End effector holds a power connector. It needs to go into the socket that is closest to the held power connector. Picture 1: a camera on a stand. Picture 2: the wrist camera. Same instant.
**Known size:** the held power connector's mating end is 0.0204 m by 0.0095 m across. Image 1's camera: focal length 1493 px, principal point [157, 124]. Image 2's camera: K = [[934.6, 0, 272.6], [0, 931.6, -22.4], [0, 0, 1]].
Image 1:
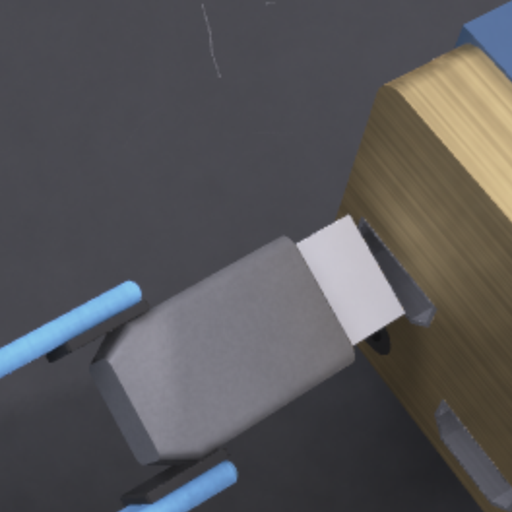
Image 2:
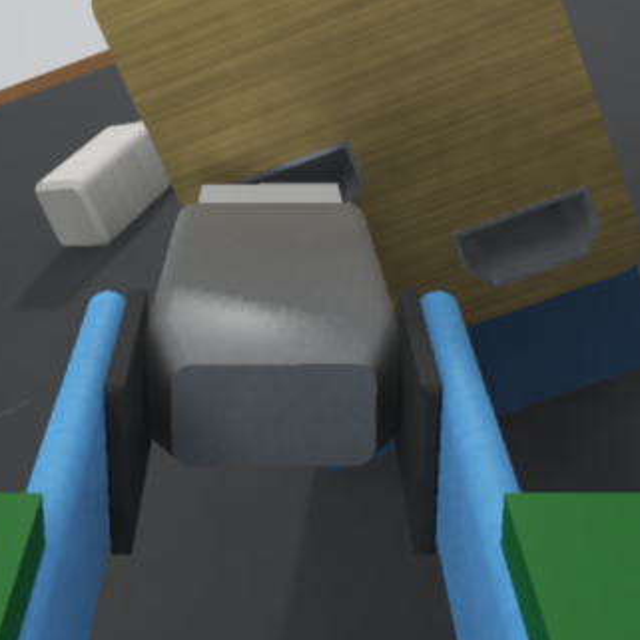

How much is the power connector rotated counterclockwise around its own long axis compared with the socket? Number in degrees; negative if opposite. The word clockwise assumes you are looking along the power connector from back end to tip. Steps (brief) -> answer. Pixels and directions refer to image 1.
Across its tip, its midline runs from [337, 220] to [392, 317]
Matched to the socket, that would run from [329, 229] to [401, 309]
So it's rolled about 22° clockwise
Final answer: -22
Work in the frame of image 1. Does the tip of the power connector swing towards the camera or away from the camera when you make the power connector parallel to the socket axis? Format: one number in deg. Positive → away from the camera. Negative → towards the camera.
-8
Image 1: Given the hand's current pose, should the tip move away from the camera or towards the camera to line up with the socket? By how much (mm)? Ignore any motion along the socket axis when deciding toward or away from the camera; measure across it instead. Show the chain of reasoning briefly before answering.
Image 1: tip at [364, 268], socket at [392, 276]
Image 2: tip at [270, 214], socket at [293, 197]
Let g be the gap along the axis, d the offset away from image 1's camera, and s the offset downward in image 1
s ≈ -3.7 mm
In image 1 it looks 3.6 mm out along the axis: 0.9 g + 0.44 d = 3.6
In image 2 it looks 2.4 mm out along the axis: 0.44 g + 0.9 d - 0.01 s = 2.4
Solving: g = 3.6 mm, d = 0.9 mm
Final answer: towards, 0.9 mm
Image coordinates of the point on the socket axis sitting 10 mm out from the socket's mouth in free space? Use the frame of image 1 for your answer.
[349, 301]
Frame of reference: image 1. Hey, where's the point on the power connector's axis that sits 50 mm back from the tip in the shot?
[150, 396]
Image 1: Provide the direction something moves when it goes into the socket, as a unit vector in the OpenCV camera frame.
[0.84, -0.41, 0.35]
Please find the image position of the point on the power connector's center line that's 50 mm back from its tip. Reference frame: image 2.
[273, 384]
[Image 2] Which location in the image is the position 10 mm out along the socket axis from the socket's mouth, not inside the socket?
[295, 228]
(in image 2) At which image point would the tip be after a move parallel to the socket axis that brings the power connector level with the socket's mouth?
[270, 203]
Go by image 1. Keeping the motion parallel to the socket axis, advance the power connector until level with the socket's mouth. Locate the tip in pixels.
[380, 260]
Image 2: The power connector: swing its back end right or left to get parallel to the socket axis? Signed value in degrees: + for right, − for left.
-1
